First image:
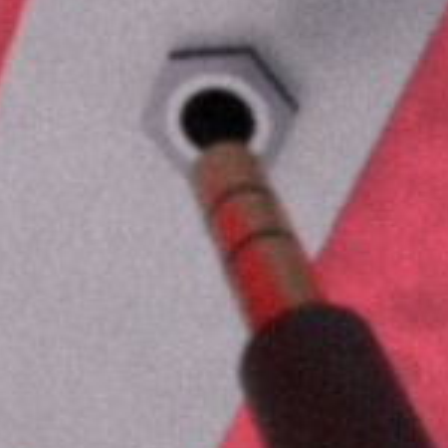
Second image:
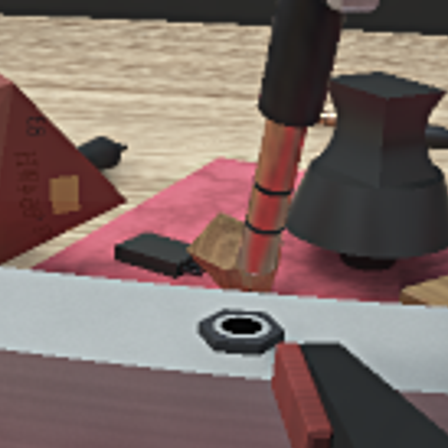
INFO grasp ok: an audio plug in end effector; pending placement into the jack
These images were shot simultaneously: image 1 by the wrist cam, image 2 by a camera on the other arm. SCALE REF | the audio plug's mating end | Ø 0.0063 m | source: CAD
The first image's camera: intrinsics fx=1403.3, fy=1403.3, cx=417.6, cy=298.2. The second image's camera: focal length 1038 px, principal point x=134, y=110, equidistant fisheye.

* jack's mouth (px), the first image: x=218, y=122
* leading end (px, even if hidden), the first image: x=224, y=172
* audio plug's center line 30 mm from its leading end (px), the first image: x=309, y=364
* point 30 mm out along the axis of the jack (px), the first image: x=168, y=299
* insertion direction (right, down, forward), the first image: [0.00, -0.54, 0.84]
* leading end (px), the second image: x=254, y=267
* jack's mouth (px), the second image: x=241, y=326
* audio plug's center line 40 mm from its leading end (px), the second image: x=302, y=50
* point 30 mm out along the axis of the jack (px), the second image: x=251, y=156
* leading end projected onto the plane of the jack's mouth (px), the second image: x=250, y=330
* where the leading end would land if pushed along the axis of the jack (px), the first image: x=239, y=113

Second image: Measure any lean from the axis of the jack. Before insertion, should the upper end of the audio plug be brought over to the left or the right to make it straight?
left

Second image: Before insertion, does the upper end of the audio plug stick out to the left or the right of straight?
right

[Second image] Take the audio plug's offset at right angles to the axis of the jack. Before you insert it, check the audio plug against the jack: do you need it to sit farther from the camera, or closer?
Farther

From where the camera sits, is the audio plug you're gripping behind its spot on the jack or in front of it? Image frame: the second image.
In front

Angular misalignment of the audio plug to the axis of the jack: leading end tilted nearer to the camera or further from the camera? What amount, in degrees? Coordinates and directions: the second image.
further, 16°

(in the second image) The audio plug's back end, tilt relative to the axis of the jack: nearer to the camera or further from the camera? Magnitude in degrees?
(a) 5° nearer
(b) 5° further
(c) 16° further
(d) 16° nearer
d

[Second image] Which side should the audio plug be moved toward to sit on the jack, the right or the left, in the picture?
left

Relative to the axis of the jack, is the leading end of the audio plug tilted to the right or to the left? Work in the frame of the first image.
left

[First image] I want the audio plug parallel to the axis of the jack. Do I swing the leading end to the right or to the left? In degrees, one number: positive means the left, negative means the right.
-16
